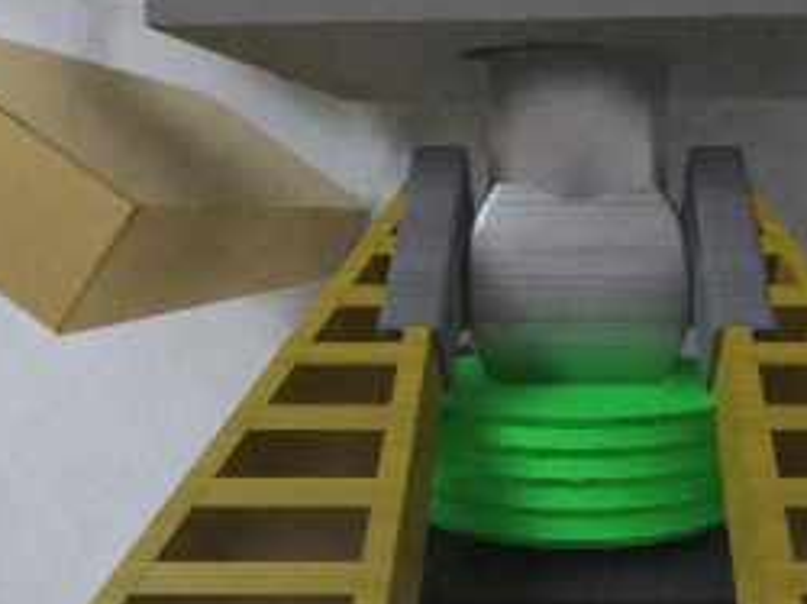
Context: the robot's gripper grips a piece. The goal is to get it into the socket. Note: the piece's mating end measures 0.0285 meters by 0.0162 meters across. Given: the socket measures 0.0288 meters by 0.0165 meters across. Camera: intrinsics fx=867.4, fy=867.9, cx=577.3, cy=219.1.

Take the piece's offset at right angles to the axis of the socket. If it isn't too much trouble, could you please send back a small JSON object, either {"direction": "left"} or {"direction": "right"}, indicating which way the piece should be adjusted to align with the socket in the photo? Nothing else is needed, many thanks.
{"direction": "left"}
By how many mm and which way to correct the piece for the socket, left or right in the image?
4.8 mm left
